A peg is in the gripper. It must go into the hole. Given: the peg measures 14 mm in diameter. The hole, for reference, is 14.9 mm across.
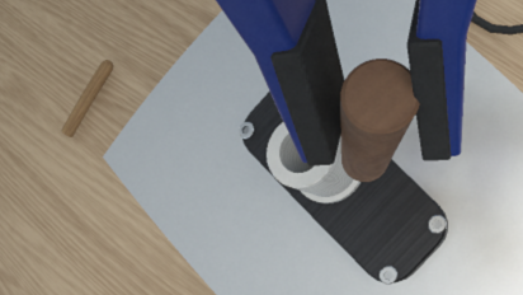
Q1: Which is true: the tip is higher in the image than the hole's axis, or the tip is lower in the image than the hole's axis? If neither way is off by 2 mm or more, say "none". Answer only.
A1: lower
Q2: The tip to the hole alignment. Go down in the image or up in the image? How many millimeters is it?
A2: up, 6.1 mm
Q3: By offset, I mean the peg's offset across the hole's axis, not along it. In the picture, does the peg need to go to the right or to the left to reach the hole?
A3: It needs to go to the left.
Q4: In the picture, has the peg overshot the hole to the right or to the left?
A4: It has overshot to the right.
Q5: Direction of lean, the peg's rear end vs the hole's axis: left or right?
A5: right
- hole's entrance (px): (300, 150)
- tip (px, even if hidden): (364, 158)
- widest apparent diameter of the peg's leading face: 43 px
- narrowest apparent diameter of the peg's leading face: 41 px
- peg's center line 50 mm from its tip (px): (374, 119)
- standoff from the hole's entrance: 12.3 mm
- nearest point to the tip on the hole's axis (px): (286, 143)
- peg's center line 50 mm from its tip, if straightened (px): (311, 118)
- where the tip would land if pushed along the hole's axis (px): (373, 165)
